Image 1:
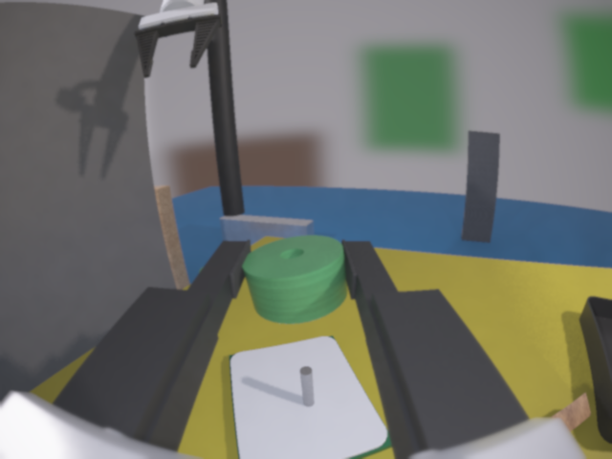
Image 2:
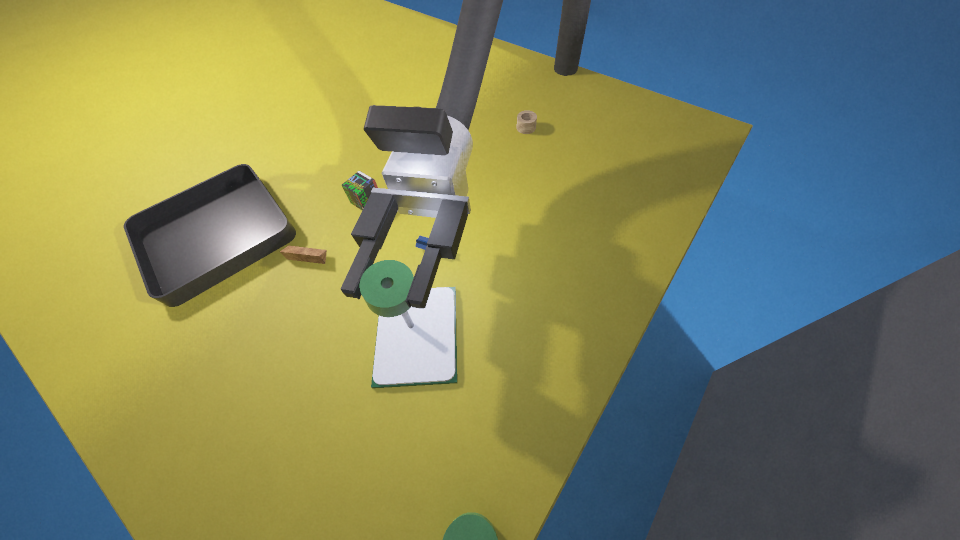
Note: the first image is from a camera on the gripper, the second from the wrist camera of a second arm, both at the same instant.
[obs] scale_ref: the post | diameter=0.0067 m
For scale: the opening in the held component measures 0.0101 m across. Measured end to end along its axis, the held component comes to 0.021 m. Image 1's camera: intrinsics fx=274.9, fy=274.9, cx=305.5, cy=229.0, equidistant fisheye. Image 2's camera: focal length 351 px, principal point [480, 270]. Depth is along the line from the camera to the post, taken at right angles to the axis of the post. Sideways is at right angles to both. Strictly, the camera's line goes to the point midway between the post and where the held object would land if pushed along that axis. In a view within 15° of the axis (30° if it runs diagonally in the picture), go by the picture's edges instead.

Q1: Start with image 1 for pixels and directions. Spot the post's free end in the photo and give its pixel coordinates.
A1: [305, 370]
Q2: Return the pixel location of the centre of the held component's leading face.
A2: [300, 295]
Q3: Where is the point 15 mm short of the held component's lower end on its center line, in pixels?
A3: [294, 265]
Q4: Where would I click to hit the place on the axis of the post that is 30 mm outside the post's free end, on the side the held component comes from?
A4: [302, 328]
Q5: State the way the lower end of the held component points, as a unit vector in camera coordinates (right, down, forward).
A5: [0.16, 0.94, 0.30]
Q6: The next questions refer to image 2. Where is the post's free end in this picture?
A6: [404, 313]
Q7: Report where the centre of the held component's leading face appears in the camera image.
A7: [391, 293]
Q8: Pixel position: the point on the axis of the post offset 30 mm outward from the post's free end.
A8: [397, 299]
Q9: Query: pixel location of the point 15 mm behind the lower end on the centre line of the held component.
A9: [388, 285]
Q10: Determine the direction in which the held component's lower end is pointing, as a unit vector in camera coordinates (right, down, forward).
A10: [-0.06, 0.48, 0.87]
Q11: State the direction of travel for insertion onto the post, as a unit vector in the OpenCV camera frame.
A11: [0.03, 0.51, 0.86]
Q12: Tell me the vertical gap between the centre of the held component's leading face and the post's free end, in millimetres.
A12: 46.8
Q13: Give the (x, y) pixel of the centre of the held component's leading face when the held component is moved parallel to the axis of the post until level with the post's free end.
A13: [403, 316]
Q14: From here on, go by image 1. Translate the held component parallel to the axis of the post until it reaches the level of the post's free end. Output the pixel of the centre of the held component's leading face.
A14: [306, 366]
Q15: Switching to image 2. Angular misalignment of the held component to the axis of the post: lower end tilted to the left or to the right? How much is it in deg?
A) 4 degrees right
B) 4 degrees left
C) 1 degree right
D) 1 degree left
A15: B
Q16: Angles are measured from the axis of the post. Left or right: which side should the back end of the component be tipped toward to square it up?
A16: Left
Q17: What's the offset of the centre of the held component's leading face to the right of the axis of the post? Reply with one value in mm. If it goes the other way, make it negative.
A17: -2.2
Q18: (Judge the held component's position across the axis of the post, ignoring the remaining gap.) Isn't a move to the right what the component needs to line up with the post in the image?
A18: Yes
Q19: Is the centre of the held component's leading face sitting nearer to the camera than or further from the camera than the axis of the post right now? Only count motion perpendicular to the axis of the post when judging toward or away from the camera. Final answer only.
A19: Nearer
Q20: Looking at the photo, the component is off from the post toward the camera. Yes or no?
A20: Yes
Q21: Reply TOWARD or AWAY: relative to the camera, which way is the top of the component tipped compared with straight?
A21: TOWARD
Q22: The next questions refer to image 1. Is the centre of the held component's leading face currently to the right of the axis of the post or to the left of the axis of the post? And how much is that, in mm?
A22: 0.3 mm right
